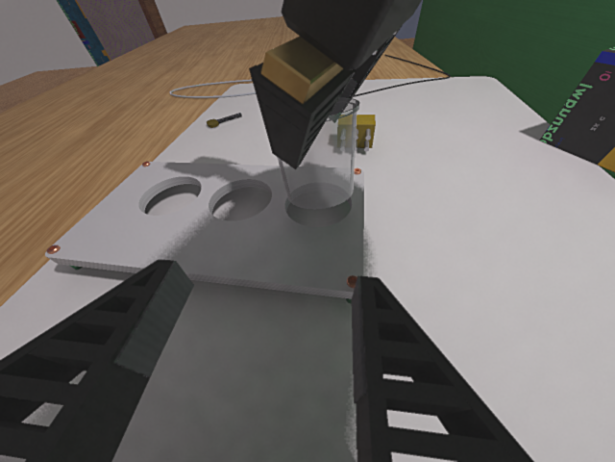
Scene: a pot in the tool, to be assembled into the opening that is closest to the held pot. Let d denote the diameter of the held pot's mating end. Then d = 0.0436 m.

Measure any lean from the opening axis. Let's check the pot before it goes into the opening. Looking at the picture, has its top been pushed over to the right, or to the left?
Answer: Left

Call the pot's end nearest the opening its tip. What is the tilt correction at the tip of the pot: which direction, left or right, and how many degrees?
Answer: Left, 3.6°

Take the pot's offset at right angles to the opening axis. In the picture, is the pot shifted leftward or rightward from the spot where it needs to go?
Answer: It's shifted rightward.

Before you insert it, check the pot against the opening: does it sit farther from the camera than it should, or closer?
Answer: Closer

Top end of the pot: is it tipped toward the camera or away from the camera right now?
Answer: away

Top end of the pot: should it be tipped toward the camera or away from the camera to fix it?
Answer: toward
